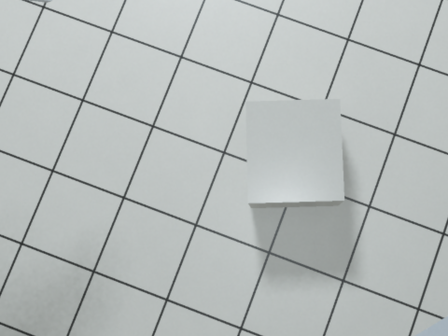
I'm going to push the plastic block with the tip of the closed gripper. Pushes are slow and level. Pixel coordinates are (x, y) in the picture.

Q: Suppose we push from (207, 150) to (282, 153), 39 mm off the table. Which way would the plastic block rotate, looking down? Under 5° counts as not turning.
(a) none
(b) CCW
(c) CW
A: a
